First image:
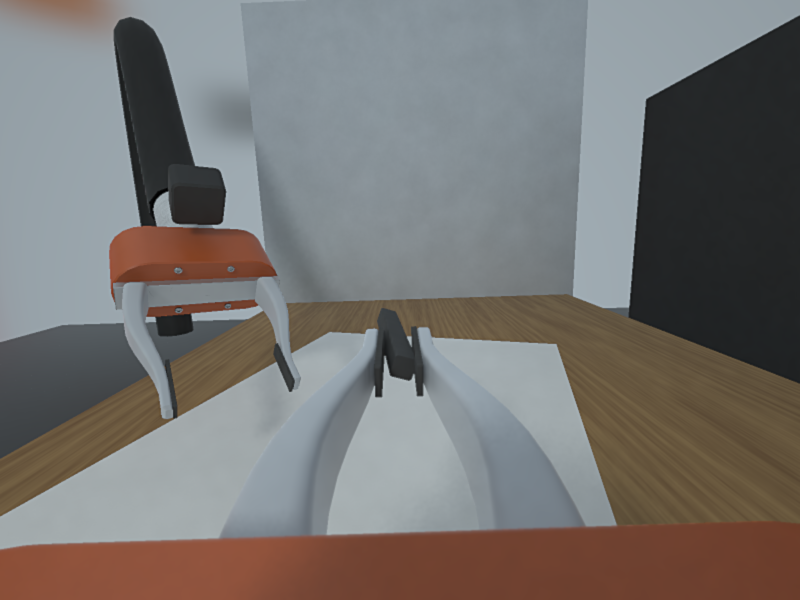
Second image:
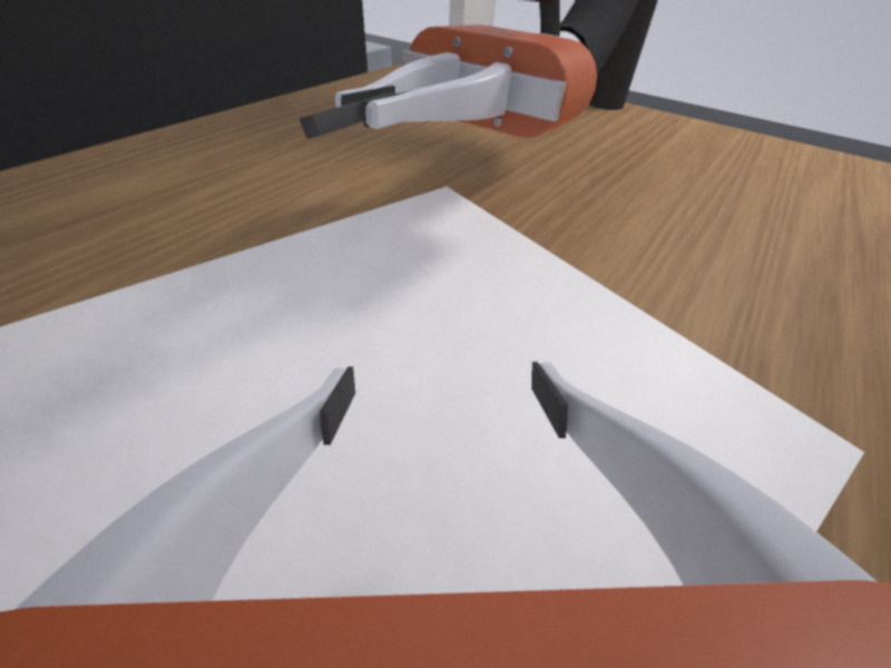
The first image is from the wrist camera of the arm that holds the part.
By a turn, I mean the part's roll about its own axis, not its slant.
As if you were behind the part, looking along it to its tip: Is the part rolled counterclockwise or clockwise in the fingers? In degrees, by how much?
clockwise, 20°

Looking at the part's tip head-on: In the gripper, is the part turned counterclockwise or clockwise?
counterclockwise

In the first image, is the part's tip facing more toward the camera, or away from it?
away
